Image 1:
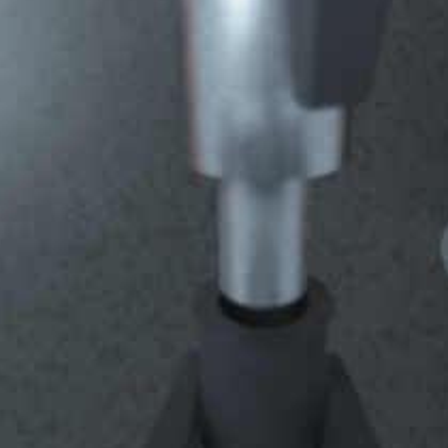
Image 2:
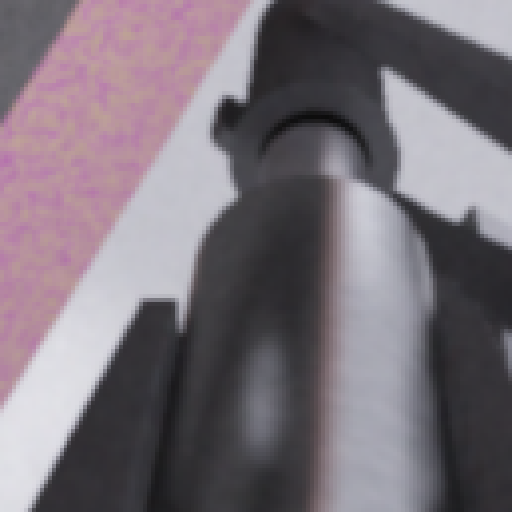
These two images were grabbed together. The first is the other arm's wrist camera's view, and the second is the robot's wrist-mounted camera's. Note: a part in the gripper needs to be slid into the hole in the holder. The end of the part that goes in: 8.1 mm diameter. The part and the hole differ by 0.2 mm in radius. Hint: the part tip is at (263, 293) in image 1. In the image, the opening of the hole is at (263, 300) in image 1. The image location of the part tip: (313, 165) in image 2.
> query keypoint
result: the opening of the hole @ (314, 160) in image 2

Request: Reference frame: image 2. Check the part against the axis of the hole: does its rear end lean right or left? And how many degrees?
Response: 0 degrees

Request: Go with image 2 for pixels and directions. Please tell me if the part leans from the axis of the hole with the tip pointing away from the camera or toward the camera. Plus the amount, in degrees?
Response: 0 degrees

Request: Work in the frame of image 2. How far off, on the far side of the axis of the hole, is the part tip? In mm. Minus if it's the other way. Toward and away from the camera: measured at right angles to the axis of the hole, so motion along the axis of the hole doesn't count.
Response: 0.0
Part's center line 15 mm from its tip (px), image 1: (264, 139)
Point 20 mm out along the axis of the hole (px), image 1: (264, 92)
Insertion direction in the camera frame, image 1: [0.00, 0.98, 0.22]
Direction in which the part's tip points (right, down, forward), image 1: [0.00, 0.98, 0.21]
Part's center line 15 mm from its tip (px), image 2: (310, 292)
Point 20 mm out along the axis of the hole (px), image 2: (312, 340)
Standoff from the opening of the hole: 0.7 mm
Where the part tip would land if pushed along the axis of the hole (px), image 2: (313, 160)
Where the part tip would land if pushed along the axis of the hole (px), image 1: (263, 300)
